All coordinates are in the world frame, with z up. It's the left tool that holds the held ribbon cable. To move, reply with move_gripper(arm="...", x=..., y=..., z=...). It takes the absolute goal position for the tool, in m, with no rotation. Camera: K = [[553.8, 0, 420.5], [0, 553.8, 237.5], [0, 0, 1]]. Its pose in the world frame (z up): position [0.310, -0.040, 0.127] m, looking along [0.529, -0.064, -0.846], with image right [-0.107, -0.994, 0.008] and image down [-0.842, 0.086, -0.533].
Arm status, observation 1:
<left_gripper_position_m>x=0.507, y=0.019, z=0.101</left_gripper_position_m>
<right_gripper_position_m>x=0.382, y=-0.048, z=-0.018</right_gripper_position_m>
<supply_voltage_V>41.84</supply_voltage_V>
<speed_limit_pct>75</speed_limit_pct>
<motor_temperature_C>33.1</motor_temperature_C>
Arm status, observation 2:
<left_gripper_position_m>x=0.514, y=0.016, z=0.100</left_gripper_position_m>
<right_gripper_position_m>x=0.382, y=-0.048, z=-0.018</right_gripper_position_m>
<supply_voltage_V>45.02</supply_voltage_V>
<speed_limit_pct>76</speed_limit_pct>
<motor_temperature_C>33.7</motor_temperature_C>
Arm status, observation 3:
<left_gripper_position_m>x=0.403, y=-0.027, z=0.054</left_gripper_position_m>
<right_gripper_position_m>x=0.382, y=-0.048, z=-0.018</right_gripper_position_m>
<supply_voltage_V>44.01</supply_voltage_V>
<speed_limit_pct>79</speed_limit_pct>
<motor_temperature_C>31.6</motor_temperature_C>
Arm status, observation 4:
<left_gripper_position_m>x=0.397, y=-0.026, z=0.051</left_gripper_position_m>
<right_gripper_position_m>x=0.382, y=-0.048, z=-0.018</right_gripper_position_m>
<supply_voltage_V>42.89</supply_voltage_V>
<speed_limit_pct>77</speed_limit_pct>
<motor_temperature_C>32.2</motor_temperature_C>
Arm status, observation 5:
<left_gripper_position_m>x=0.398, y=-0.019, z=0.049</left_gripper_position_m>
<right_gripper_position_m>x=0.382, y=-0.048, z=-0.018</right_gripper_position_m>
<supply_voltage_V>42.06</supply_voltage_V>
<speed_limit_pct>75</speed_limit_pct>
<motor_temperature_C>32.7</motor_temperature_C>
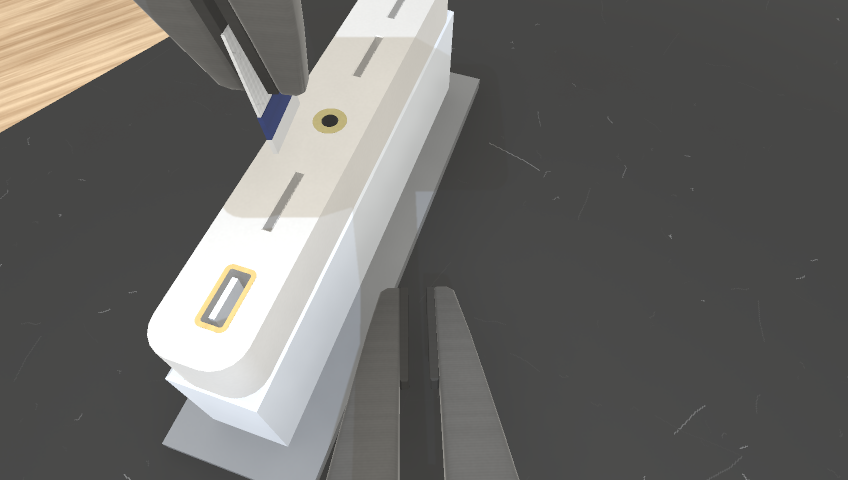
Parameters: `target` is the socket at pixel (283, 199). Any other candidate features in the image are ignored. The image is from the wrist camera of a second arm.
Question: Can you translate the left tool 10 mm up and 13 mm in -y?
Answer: move_gripper(arm="left", x=0.398, y=-0.032, z=0.059)
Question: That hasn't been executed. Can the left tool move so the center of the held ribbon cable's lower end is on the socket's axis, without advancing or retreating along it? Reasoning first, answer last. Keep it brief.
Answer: Now at x=0.398, y=-0.019, z=0.049
Move by x=-0.011, y=0.003, z=0.000
x: 0.398 - 0.011 = 0.387
y: -0.019 + 0.003 = -0.016
z: 0.049 + 0.000 = 0.049
Answer: move_gripper(arm="left", x=0.387, y=-0.016, z=0.049)
